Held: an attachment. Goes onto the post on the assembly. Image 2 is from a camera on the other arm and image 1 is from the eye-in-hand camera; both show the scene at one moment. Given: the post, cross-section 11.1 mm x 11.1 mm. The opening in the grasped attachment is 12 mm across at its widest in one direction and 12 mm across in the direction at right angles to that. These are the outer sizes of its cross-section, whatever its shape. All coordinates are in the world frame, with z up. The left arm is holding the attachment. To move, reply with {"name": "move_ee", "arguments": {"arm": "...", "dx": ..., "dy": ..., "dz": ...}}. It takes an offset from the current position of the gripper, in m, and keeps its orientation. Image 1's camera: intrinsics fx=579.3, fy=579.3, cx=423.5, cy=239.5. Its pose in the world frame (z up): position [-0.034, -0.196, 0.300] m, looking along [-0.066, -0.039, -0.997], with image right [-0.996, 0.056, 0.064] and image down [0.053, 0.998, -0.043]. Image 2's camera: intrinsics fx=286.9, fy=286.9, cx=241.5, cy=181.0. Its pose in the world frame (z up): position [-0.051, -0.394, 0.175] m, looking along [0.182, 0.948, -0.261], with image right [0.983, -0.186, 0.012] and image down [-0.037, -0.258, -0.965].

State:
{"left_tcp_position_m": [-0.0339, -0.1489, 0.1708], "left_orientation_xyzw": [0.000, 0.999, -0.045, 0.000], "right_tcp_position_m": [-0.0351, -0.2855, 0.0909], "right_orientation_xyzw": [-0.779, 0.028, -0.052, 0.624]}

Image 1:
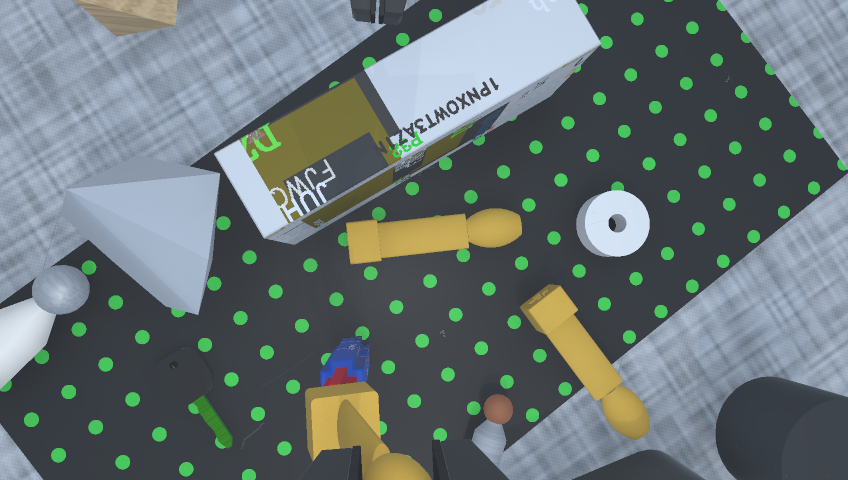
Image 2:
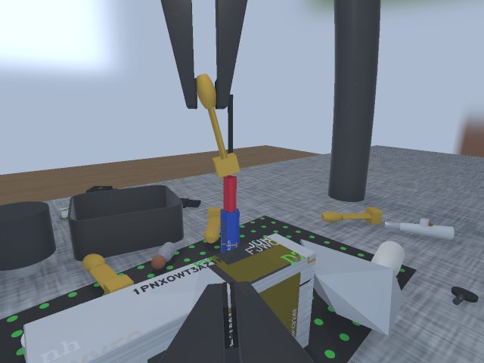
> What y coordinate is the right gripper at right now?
-0.2855 m
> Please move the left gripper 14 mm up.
{"name": "move_ee", "arguments": {"arm": "left", "dx": 0.0000, "dy": 0.0000, "dz": 0.0140}}
